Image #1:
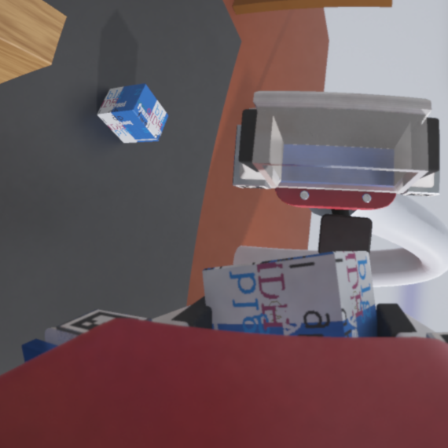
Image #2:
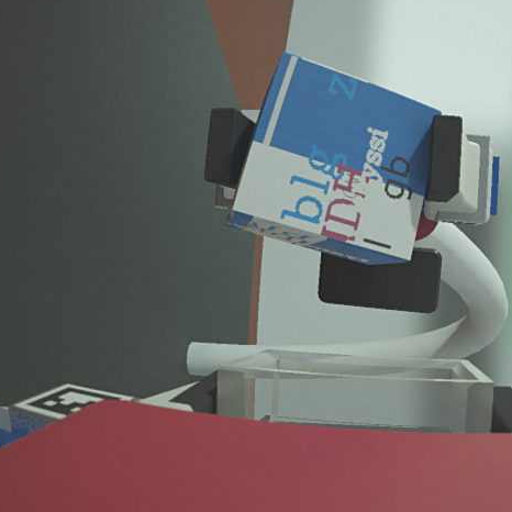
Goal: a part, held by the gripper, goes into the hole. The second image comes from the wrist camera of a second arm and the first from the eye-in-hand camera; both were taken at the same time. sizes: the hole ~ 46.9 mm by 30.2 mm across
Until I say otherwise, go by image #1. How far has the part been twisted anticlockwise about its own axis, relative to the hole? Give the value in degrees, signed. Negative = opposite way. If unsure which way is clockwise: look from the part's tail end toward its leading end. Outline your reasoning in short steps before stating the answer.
Across its leading end, its midline runs from (232, 267) to (351, 251)
Matched to the hole, that would run from (219, 267) to (355, 252)
So it's rolled about 24° anticlockwise
Answer: 24
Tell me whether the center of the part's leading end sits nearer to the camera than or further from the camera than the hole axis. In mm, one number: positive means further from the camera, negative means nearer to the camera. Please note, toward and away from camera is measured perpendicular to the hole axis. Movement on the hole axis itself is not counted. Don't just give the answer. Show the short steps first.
Image #1: leading end at (286, 260), hole at (338, 179)
Image #2: leading end at (310, 242), hole at (360, 364)
Let g be the gap along the axis, d the offset away from image #1's camera, and s the offset to the right in image #1
s ≈ -16.6 mm
In image #1 it looks 26.4 mm out along the axis: 0.98 g + 0.22 d + 0.01 s = 26.4
In image #2 it looks 31.6 mm out along the axis: 0.99 g - 0.13 d - 0.02 s = 31.6
Solving: g = 29.9 mm, d = -12.6 mm
Answer: -12.6
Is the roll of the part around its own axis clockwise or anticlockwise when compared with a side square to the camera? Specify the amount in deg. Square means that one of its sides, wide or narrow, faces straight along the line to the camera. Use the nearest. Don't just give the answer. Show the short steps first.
Across its leading end, its midline runs from (232, 267) to (351, 251)
Square to the camera, that would run from (217, 267) to (354, 252)
So it's rolled about 31° anticlockwise
Answer: anticlockwise, 31°
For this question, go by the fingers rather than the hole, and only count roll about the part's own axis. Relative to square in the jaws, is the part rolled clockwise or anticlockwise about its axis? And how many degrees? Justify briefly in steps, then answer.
Across its leading end, its midline runs from (232, 267) to (351, 251)
Square in the fingers, that would run from (219, 267) to (355, 252)
So it's rolled about 24° anticlockwise
Answer: anticlockwise, 24°
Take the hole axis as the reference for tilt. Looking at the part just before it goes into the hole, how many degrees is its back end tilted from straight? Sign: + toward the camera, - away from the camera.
+3°
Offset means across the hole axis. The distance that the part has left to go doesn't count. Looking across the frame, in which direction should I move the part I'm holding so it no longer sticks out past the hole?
To the right.
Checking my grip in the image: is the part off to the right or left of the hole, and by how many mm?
Left, 16.6 mm
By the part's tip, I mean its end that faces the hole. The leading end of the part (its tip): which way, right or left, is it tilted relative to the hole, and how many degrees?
Left, 10°
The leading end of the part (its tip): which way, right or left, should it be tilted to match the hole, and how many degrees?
Right, 10°
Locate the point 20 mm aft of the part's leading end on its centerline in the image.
(293, 322)
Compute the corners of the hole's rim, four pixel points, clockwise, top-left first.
(268, 166), (411, 173), (394, 190), (280, 185)
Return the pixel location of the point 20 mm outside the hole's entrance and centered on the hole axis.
(336, 234)
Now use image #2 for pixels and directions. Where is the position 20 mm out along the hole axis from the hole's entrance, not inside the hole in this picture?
(364, 280)
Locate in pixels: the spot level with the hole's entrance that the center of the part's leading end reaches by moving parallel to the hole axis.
(304, 354)
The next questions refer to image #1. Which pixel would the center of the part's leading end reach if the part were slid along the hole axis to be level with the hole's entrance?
(291, 169)
